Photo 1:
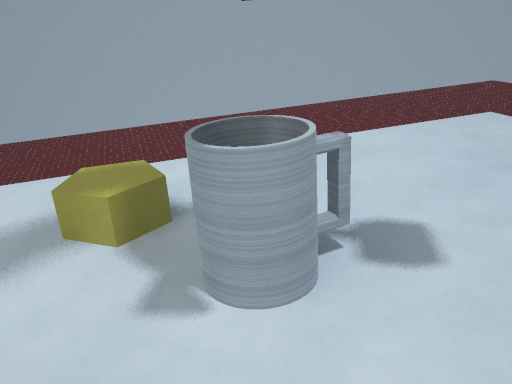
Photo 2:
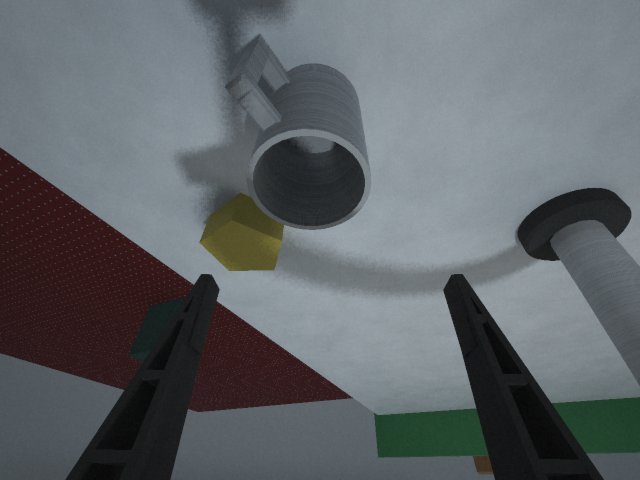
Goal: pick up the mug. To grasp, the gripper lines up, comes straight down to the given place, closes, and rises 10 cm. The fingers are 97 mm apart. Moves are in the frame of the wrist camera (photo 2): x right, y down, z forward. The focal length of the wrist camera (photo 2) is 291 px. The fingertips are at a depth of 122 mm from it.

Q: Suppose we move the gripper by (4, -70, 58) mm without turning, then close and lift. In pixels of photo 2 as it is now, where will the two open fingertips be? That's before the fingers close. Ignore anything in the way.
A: (256, 156) and (412, 154)

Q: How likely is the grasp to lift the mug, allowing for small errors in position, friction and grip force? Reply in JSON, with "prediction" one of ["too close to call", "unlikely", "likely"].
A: {"prediction": "too close to call"}
